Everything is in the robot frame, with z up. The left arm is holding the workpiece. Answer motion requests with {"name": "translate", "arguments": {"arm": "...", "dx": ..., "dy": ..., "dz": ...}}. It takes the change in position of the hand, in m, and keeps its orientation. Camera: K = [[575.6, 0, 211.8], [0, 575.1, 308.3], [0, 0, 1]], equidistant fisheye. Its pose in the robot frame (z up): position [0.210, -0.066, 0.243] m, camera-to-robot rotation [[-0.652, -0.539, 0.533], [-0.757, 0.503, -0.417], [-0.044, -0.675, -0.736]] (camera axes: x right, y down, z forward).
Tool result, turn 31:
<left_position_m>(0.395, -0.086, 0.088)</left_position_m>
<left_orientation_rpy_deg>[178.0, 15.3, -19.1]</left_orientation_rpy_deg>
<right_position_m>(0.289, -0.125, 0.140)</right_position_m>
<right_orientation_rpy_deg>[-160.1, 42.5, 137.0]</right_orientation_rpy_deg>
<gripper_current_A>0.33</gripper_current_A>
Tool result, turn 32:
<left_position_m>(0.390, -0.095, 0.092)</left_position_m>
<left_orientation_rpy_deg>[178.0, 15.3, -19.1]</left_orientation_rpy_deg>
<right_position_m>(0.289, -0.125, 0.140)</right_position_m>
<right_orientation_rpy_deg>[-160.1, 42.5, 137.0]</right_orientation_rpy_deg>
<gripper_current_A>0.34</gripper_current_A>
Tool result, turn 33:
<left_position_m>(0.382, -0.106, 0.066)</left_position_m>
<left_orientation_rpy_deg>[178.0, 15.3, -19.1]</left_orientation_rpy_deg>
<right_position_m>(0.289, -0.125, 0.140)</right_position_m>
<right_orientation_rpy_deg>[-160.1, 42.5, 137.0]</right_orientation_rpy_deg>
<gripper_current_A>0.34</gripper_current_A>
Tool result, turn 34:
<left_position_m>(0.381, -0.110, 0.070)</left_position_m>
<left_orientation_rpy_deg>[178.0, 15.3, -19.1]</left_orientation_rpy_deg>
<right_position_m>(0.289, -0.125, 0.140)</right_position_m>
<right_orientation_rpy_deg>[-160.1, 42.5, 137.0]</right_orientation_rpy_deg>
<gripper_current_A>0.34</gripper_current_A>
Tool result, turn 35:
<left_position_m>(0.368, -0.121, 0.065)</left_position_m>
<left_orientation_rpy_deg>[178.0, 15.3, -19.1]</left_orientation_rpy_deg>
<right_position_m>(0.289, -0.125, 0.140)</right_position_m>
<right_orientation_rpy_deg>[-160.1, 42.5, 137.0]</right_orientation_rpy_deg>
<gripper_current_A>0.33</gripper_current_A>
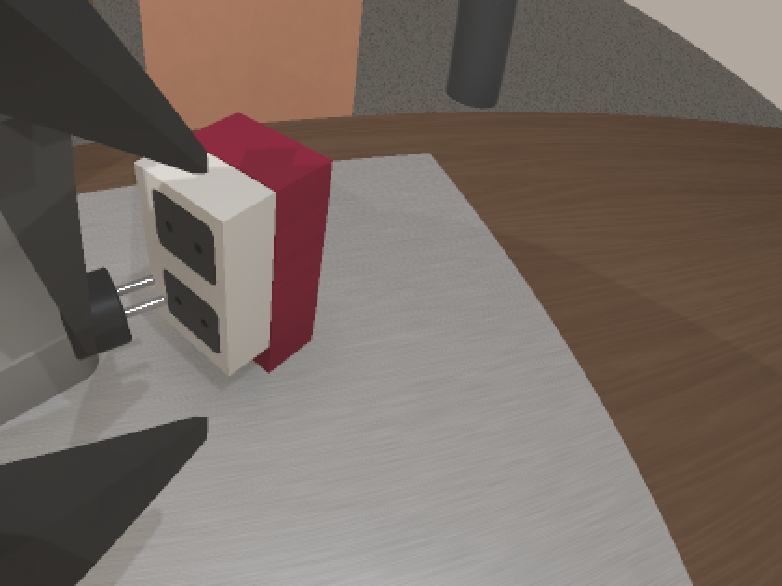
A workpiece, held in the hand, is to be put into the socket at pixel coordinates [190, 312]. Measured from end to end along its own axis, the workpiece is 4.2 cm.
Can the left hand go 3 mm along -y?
{"name": "translate", "arguments": {"arm": "left", "dx": 0.000, "dy": -0.003, "dz": 0.000}}
